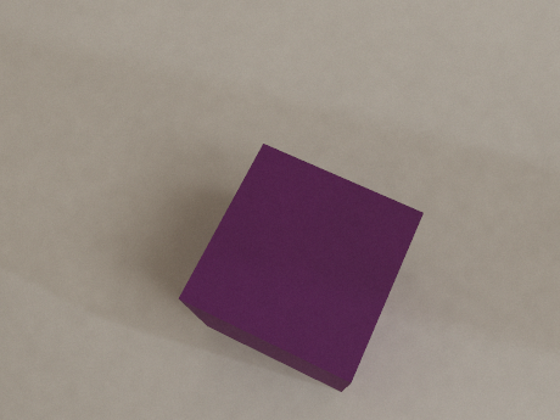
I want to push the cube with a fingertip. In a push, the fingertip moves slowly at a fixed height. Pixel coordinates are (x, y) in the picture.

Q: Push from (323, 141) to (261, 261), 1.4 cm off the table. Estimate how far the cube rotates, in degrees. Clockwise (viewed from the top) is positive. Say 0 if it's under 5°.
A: -41
